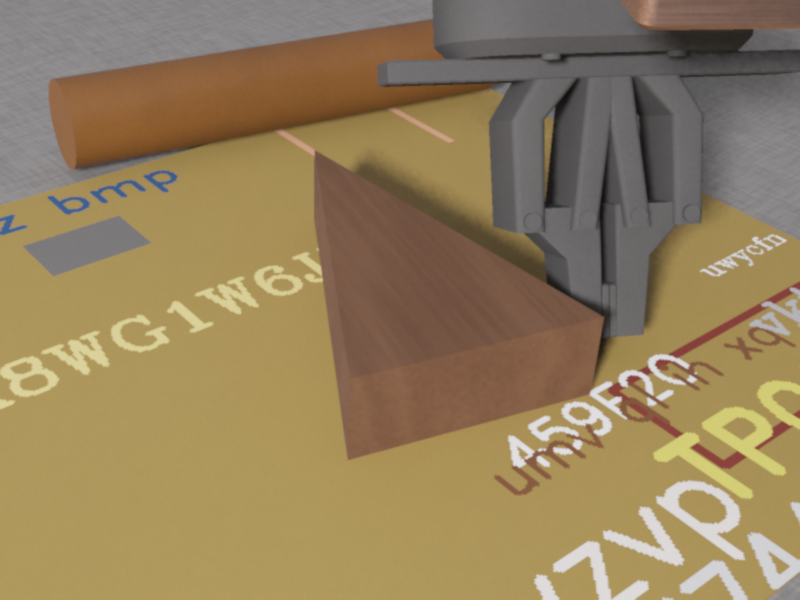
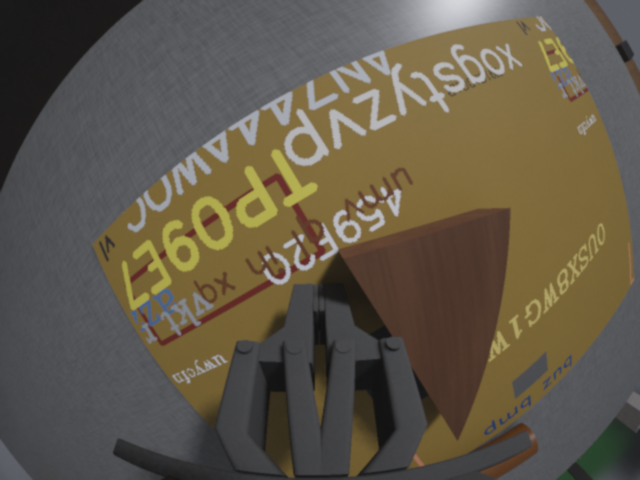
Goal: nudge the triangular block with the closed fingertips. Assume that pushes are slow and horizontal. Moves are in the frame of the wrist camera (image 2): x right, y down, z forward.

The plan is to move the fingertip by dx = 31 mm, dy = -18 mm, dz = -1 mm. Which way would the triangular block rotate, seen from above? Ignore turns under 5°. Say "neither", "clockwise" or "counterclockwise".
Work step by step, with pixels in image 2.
The push goes from (319, 302) to (393, 259).
In image 2, it goes mostly right.
The center of mass is at (441, 314). Projected to the push's height, it's at (433, 308).
The push's line passes above the center of mass.
Pushing right, above the center of mass, turns it clockwise.
Answer: clockwise

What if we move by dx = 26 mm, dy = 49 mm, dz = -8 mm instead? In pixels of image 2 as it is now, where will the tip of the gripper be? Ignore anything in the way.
(377, 407)

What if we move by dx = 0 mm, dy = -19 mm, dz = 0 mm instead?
(319, 257)

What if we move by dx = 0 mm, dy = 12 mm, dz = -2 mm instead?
(319, 330)

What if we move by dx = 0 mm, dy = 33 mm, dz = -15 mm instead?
(318, 388)

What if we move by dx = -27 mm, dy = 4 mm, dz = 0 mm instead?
(255, 309)
